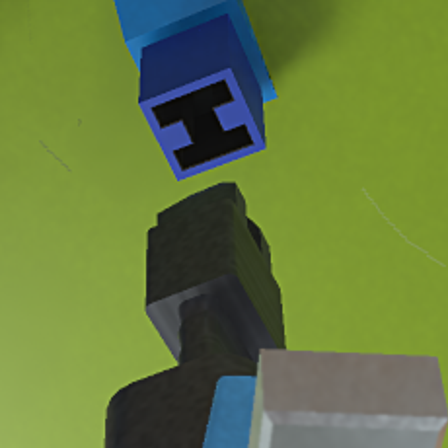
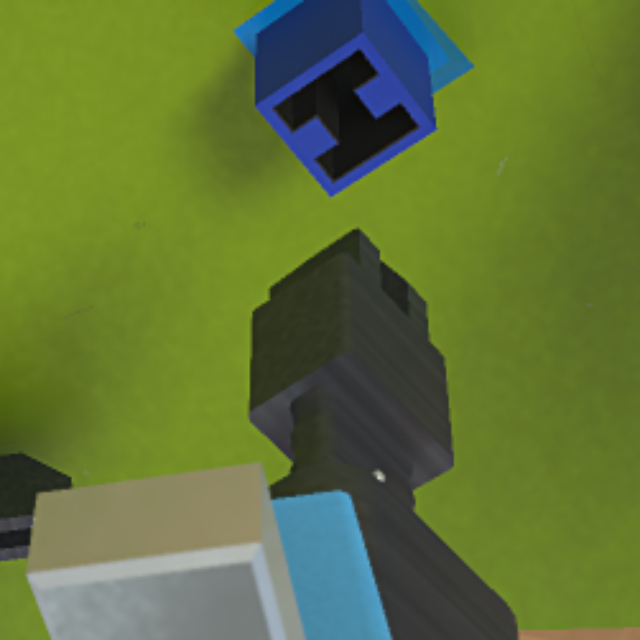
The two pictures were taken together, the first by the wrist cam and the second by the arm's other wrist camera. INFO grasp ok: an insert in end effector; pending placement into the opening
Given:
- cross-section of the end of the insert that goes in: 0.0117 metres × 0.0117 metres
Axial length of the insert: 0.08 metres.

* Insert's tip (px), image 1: x=212, y=201
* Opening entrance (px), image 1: x=203, y=126
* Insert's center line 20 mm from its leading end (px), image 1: x=216, y=289
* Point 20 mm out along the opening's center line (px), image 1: x=204, y=200
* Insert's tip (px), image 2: x=346, y=257
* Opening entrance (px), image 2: x=346, y=117
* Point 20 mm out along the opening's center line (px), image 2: x=351, y=213
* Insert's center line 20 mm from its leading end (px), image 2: x=350, y=372
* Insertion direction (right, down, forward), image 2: [0.01, -0.71, 0.70]
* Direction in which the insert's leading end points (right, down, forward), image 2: [0.02, -0.72, 0.70]
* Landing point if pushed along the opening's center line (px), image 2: x=341, y=139
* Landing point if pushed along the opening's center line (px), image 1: x=210, y=111
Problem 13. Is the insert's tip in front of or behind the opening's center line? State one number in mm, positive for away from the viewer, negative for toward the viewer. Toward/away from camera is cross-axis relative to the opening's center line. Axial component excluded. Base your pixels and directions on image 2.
+3
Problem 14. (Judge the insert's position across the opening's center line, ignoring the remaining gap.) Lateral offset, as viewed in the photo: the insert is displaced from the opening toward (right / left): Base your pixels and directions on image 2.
Left
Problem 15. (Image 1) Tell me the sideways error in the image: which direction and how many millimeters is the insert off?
Right, 1 mm
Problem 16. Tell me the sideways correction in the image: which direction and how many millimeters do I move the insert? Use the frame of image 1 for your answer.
Left, 1 mm
